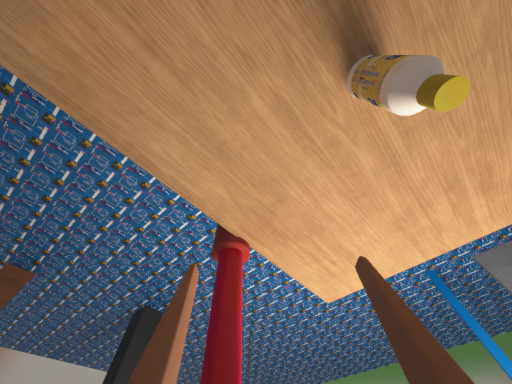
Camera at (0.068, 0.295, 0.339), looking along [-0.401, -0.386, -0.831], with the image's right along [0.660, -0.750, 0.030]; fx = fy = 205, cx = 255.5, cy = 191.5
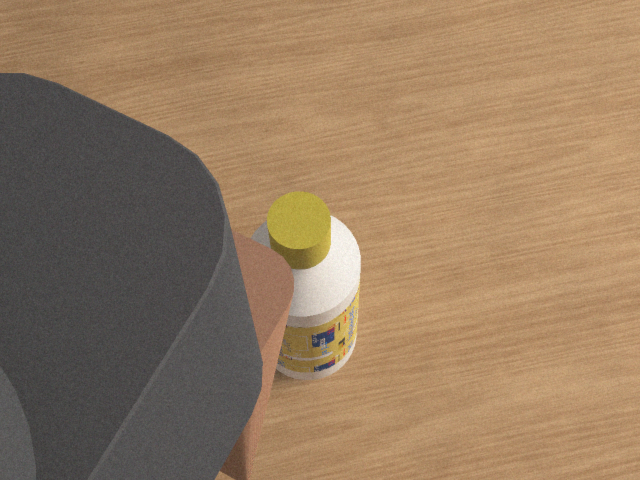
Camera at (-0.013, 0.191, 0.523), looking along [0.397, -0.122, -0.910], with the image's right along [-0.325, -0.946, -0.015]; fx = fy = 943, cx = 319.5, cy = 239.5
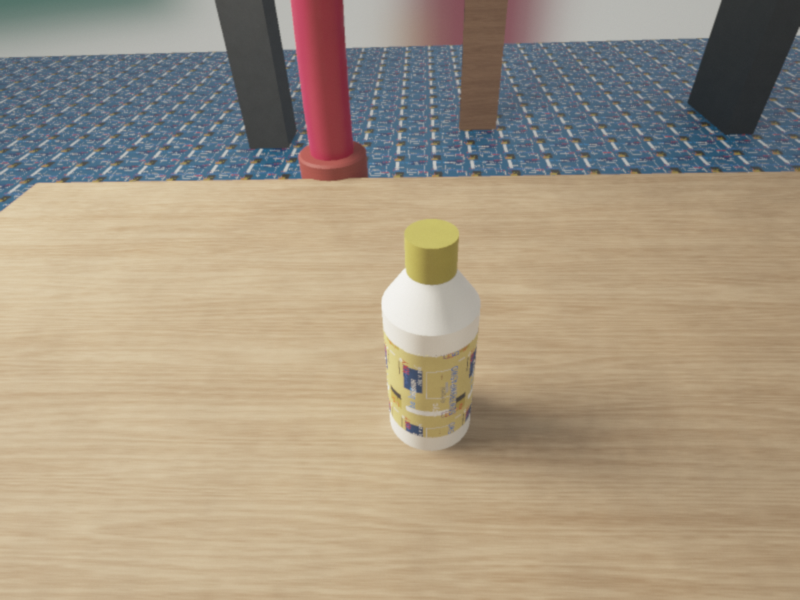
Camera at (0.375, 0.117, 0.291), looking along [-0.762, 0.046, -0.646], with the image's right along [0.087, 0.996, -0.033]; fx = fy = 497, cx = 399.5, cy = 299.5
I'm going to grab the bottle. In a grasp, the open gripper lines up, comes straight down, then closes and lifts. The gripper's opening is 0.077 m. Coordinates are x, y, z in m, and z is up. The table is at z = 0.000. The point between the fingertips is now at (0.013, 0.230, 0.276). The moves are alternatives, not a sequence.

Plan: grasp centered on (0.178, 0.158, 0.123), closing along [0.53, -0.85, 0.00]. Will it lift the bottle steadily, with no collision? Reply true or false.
false

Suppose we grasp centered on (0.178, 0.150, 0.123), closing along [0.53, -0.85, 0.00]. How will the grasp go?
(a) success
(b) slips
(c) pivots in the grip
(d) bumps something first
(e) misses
b

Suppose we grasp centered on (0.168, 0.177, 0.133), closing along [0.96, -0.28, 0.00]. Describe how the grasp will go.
The fingers miss it, and close on air.
